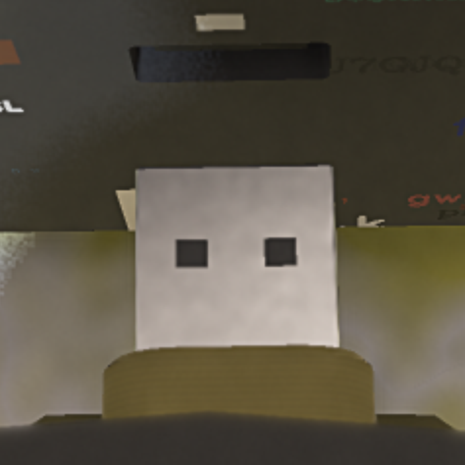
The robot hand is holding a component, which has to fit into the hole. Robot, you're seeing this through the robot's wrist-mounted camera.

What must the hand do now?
It's lined up and straight, so push it straight in.
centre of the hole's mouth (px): [231, 63]
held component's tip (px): [235, 178]
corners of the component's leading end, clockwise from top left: [135, 165], [333, 162], [330, 190], [140, 193]
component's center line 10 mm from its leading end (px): [237, 333]
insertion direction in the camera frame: [0.00, -0.96, 0.27]
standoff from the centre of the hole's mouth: 7.9 mm
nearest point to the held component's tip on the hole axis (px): [231, 178]
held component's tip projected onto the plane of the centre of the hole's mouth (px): [235, 62]
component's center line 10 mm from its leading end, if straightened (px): [235, 333]
